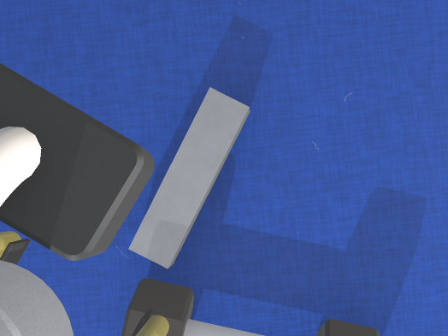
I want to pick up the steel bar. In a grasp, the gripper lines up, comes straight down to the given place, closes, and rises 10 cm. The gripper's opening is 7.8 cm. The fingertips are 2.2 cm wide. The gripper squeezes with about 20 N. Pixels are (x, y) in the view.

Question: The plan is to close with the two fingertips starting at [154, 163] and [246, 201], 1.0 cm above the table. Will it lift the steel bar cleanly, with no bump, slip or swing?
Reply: Yes.
